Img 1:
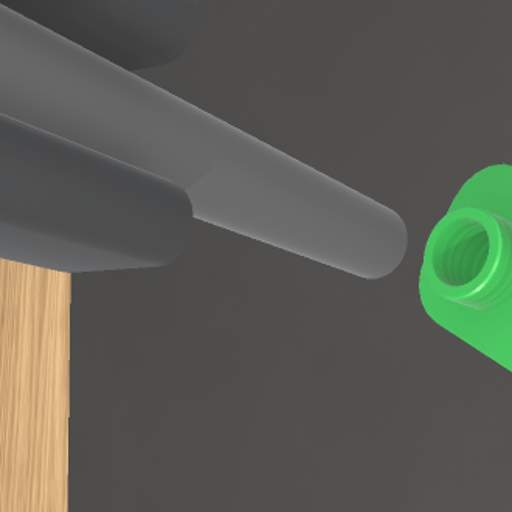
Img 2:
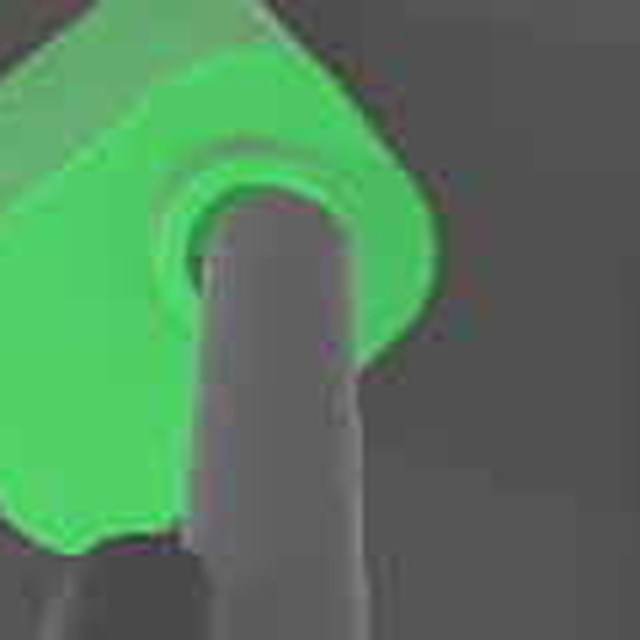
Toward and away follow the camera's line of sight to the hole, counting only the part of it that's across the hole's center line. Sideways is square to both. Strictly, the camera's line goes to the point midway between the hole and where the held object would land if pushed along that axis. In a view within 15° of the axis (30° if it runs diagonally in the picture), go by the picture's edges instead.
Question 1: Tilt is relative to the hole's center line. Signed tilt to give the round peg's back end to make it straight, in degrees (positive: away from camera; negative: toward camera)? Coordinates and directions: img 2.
-5°

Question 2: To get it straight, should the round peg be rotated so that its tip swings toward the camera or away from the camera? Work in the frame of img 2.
Away from the camera

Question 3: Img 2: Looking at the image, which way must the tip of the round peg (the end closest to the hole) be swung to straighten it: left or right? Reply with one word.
left

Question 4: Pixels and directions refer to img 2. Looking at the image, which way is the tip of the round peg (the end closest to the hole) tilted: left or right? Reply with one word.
right

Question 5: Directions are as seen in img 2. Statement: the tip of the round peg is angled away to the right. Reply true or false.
true

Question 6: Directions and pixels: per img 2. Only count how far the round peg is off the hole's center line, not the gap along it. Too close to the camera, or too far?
Too close.

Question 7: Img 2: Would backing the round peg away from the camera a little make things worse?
No

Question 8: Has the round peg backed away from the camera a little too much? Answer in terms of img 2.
No
